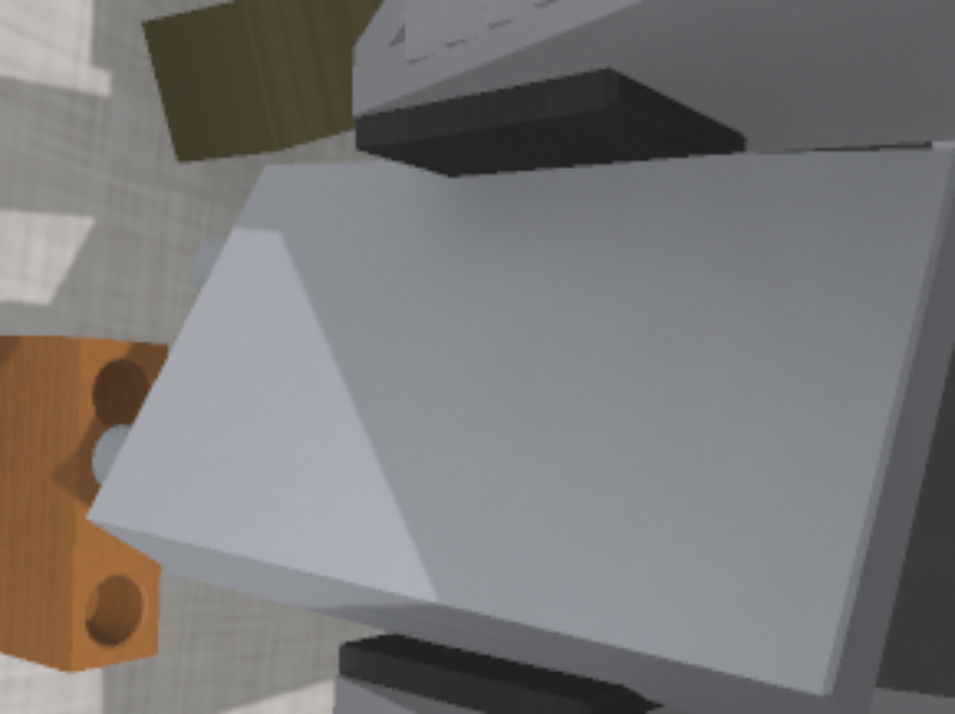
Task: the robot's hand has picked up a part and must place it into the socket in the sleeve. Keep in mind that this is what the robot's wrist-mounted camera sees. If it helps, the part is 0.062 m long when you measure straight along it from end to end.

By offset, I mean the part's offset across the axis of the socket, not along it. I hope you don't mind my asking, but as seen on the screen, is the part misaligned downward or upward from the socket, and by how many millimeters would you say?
Upward, 12.9 mm
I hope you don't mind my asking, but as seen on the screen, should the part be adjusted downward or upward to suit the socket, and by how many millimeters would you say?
Downward, 12.9 mm
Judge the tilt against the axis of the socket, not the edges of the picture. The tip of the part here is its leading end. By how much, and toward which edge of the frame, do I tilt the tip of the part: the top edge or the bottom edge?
3° toward the bottom edge
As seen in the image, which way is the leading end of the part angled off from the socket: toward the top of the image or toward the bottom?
top
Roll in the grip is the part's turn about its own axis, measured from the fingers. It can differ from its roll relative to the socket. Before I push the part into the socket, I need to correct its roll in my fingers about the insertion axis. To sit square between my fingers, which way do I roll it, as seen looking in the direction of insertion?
Counterclockwise
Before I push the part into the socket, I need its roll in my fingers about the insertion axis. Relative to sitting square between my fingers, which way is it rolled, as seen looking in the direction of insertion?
Clockwise
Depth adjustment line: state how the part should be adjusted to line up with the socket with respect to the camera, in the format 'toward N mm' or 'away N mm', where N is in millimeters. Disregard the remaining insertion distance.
toward 0.9 mm
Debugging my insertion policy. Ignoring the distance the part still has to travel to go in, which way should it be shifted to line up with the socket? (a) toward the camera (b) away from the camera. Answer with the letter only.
a
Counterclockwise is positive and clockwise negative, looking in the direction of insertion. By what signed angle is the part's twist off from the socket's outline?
-29°
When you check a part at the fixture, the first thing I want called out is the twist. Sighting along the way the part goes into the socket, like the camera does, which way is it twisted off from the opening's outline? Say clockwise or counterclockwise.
clockwise
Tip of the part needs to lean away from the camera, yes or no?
Yes
